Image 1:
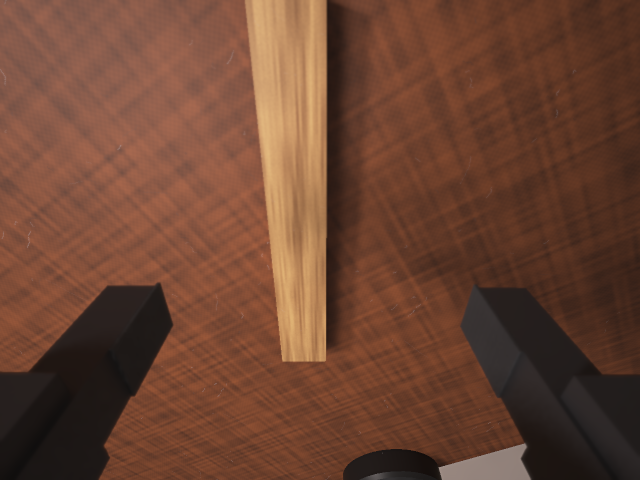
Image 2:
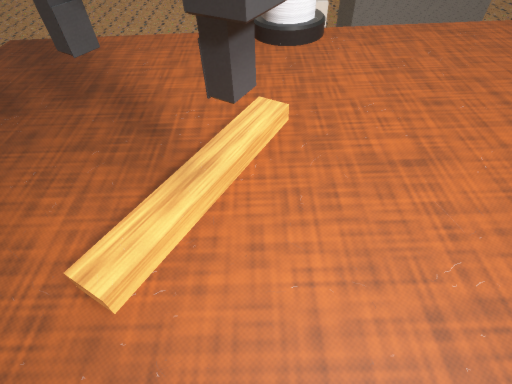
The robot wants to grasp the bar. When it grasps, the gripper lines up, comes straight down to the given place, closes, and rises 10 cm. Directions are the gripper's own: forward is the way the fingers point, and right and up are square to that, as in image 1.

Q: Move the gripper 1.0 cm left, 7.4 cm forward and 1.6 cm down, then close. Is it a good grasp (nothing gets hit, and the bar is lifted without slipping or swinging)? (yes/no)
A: yes

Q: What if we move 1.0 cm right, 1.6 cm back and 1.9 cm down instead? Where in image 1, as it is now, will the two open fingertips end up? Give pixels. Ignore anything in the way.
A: [197, 401] and [510, 402]

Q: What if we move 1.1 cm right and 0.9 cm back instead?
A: [196, 328] and [522, 330]

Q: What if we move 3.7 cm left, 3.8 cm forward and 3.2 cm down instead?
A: [134, 299] and [326, 301]

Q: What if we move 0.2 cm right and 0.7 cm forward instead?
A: [184, 287] and [462, 289]

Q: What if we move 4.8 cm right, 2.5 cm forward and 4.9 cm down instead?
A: [334, 352] and [528, 353]

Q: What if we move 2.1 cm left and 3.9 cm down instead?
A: [131, 391] and [375, 392]
